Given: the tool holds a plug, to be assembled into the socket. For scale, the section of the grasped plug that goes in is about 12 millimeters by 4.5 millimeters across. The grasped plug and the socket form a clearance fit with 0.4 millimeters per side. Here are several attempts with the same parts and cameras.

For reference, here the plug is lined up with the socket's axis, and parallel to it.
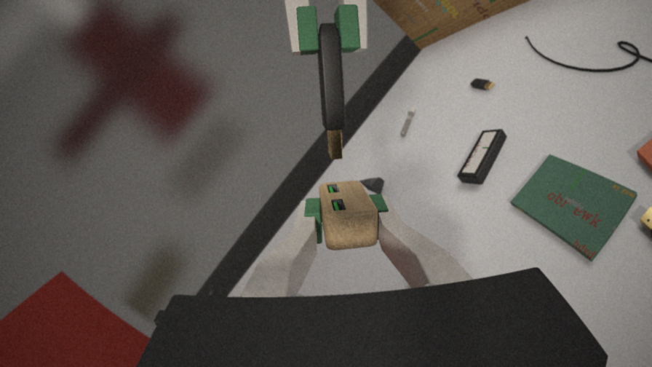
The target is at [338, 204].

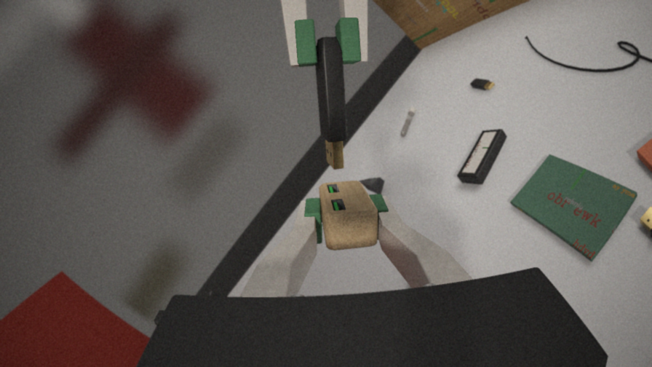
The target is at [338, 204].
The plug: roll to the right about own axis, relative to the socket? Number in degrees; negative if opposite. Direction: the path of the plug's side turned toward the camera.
8
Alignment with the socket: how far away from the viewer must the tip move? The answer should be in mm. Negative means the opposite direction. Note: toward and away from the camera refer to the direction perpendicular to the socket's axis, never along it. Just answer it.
-3.9
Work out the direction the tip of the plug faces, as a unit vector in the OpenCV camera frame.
[0.07, 0.92, 0.39]

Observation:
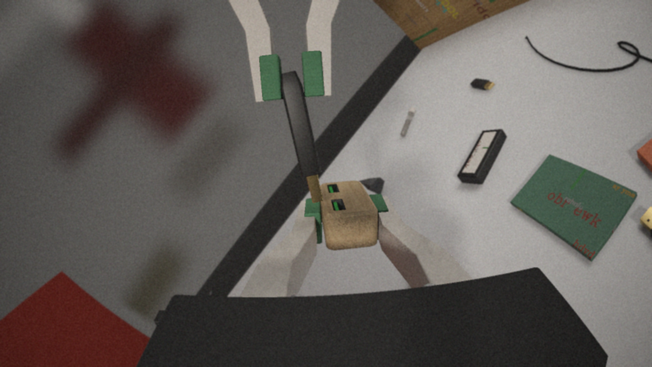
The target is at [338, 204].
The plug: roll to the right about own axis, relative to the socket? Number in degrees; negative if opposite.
0
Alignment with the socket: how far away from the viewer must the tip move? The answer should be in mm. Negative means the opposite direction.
0.5
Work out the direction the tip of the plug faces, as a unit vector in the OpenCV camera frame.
[0.21, 0.92, 0.33]

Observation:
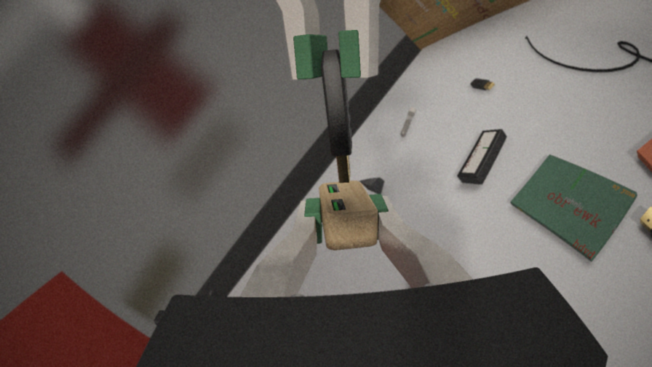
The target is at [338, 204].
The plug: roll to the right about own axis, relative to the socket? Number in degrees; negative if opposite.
-11
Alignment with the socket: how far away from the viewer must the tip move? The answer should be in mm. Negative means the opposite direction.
-2.1
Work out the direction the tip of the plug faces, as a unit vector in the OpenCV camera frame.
[0.12, 0.91, 0.39]

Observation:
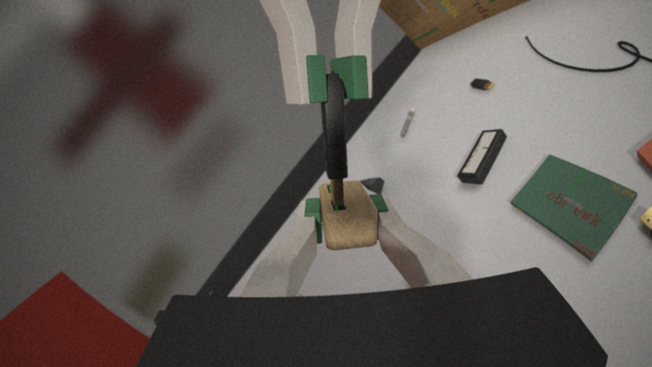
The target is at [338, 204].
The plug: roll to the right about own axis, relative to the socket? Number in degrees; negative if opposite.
0
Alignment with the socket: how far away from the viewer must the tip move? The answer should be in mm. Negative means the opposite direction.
0.0
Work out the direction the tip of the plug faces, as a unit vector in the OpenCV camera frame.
[0.07, 0.94, 0.34]

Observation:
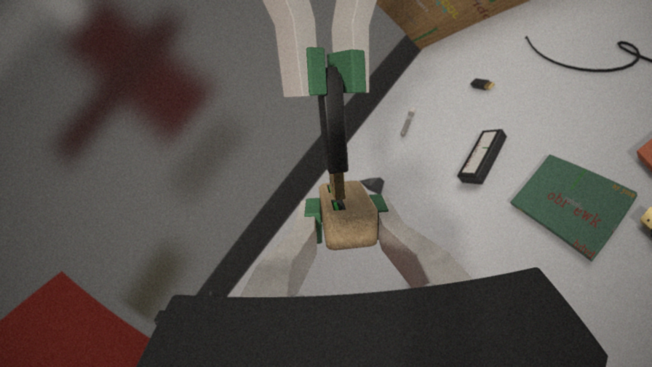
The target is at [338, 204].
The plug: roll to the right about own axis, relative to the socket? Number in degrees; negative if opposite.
4
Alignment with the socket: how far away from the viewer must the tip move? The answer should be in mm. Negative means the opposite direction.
0.0
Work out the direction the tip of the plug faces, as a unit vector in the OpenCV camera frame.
[0.09, 0.93, 0.35]

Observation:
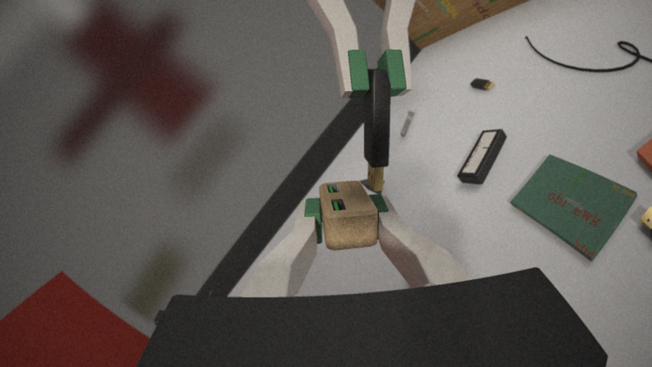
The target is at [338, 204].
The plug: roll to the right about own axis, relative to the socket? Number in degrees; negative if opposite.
2
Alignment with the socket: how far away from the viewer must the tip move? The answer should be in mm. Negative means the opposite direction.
-12.5
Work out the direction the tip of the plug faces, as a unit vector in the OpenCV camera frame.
[0.04, 0.91, 0.42]

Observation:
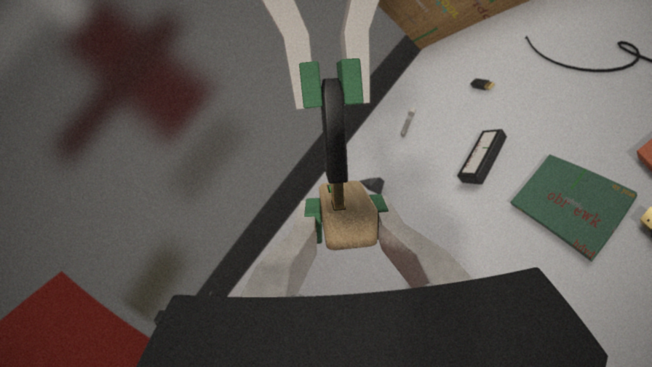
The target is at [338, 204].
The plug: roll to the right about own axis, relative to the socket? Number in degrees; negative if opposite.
0
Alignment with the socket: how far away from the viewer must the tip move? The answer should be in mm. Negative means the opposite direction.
0.1
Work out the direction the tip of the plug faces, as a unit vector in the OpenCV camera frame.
[0.07, 0.94, 0.34]
